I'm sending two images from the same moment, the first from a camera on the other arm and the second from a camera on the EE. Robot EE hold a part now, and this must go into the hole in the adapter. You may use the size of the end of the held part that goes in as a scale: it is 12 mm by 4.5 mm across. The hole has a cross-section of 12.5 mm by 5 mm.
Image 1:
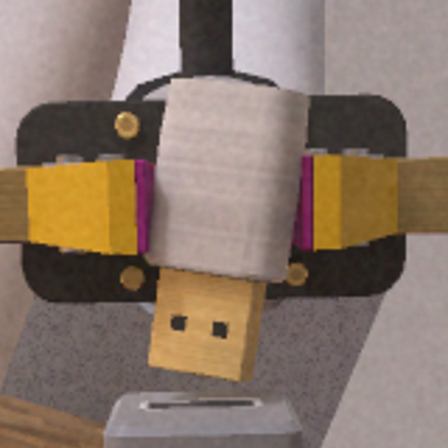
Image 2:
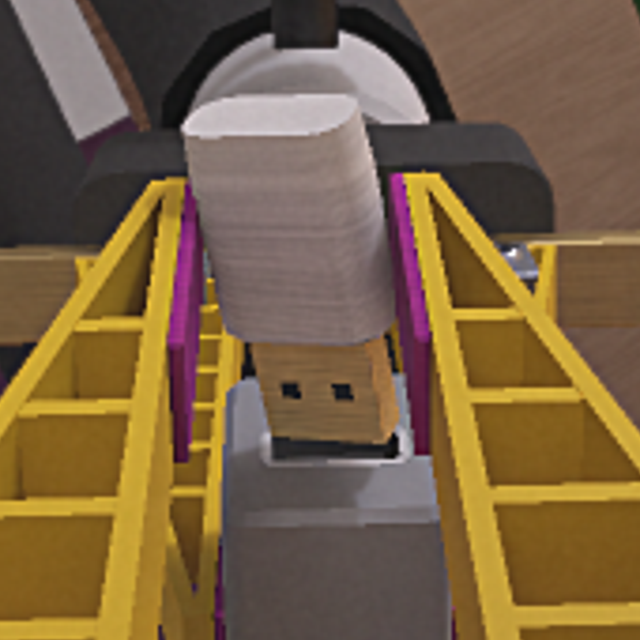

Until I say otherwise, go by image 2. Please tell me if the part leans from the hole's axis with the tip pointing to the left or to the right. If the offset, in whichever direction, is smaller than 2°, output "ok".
Right
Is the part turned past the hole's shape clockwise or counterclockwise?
clockwise
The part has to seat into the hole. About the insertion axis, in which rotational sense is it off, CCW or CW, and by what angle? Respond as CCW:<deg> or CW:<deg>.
CW:22
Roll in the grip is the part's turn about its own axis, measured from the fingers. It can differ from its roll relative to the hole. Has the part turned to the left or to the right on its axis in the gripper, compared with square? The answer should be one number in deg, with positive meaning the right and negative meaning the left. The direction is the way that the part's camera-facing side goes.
-22
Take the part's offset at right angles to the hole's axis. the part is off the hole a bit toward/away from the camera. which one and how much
toward, 2 mm
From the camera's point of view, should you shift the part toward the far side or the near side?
The far side
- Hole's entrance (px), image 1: [200, 404]
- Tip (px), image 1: [199, 373]
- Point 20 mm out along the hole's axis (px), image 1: [196, 232]
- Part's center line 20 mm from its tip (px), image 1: [223, 203]
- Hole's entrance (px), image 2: [335, 446]
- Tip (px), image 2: [335, 428]
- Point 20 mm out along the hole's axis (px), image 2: [331, 261]
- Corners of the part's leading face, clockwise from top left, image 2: [286, 412], [401, 418], [386, 445], [269, 438]
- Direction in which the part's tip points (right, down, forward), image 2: [0.18, 0.91, 0.38]
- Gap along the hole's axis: 3 mm
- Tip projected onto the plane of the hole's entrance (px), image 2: [336, 458]
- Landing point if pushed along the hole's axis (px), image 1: [200, 401]
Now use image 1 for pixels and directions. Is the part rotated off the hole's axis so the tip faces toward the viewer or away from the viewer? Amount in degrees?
2° toward
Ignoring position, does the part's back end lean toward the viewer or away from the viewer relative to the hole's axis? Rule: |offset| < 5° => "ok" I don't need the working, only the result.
ok
